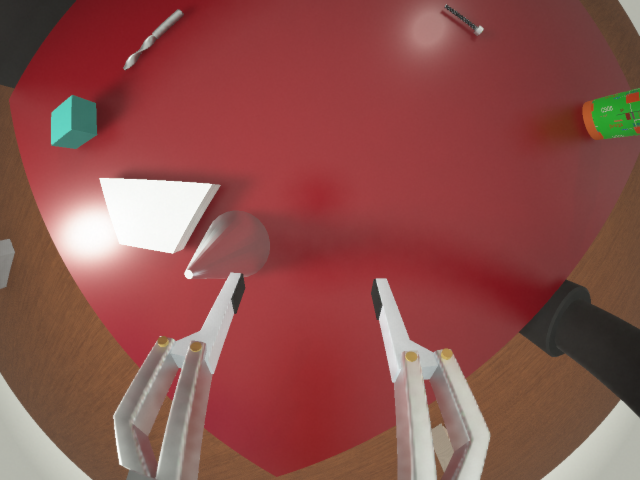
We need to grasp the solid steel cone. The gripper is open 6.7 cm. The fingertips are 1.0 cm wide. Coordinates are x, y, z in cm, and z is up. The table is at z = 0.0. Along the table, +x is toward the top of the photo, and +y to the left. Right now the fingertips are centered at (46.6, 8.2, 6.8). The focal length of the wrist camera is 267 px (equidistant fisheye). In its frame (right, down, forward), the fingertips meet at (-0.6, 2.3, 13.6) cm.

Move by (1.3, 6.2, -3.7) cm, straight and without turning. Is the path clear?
No.
